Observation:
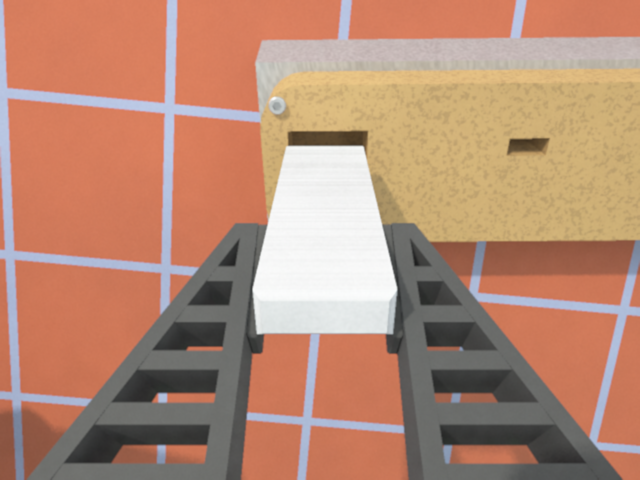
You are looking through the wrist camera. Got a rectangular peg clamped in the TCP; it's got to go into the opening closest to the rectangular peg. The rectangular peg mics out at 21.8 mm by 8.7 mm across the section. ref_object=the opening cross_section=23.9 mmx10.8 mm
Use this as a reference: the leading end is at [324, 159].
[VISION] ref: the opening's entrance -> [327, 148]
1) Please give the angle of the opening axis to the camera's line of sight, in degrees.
18

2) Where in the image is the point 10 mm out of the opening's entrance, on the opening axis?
[328, 160]

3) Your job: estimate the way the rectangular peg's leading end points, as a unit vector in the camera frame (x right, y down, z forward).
[0.00, -0.49, 0.87]

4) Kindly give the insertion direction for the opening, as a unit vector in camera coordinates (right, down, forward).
[0.00, -0.50, 0.86]

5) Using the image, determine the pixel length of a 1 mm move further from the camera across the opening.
3.2

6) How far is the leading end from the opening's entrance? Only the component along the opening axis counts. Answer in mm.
6.2 mm

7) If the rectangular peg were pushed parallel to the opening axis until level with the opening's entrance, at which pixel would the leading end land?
[324, 152]

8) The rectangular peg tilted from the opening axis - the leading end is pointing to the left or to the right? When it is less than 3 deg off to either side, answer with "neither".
neither

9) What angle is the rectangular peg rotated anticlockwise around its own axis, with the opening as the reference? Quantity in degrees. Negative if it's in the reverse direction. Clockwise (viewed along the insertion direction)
0

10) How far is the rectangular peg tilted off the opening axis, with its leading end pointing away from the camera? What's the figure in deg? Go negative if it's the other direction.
1

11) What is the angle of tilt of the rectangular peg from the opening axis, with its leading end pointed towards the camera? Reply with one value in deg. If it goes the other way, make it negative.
-1

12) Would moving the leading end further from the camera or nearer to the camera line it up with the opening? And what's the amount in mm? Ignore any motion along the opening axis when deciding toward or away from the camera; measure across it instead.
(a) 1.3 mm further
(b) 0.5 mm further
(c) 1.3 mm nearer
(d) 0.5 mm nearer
c

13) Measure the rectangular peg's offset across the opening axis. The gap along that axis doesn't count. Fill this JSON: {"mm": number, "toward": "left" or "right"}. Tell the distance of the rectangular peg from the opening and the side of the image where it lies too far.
{"mm": 0.9, "toward": "left"}

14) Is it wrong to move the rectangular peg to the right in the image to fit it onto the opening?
No
